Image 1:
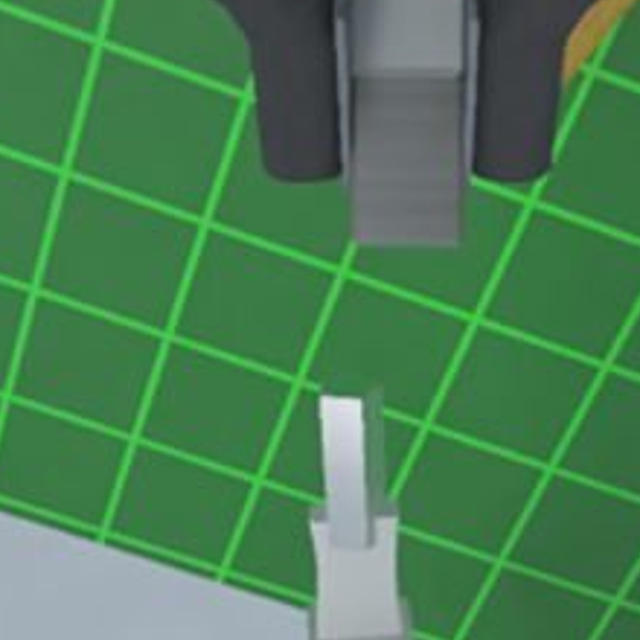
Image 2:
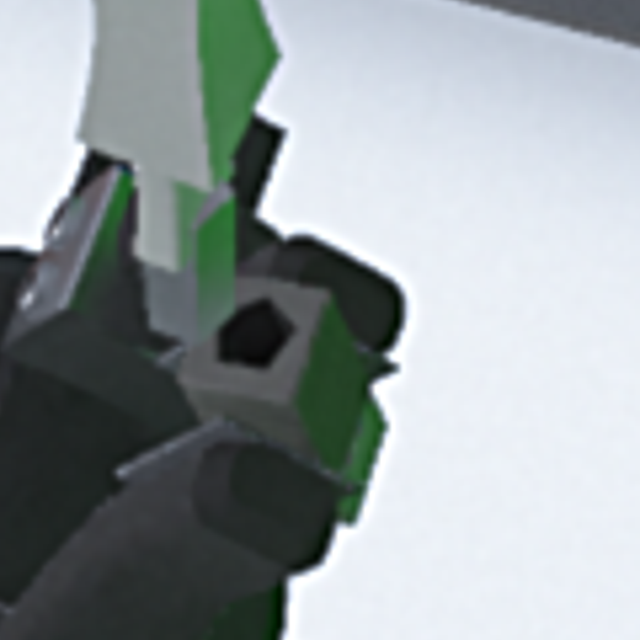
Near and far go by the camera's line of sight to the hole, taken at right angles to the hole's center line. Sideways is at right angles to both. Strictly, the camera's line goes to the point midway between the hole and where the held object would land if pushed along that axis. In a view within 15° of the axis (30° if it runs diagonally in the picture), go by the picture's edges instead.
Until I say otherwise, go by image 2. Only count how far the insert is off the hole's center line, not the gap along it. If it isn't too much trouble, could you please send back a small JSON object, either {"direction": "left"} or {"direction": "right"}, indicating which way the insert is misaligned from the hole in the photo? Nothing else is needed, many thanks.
{"direction": "left"}
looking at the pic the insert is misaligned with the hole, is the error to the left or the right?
to the left
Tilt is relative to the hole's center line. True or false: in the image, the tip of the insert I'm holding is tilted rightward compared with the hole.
False
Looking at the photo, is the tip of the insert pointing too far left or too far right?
It's pointing too far left.
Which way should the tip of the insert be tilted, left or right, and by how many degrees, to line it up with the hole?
Right, 12 degrees
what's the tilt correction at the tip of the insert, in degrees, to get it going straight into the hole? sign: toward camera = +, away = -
+9°
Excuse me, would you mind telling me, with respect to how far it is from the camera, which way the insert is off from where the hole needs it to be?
Too near the camera
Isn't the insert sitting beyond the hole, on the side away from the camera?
No
